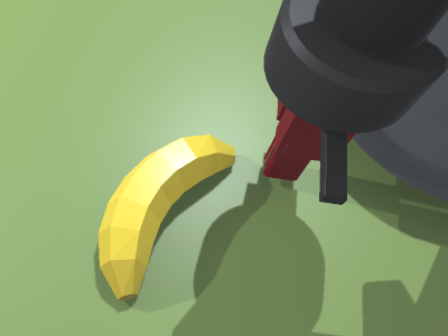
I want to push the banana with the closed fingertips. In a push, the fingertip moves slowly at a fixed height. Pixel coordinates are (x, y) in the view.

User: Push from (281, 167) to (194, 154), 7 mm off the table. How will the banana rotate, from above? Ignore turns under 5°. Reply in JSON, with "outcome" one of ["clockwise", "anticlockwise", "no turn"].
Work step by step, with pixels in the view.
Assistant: In the view, it goes mostly left.
The center of mass is at (156, 197). Projected to the push's height, it's at (155, 202).
The push's line passes above the center of mass.
Pushing left, above the center of mass, turns it counterclockwise.
Answer: {"outcome": "anticlockwise"}
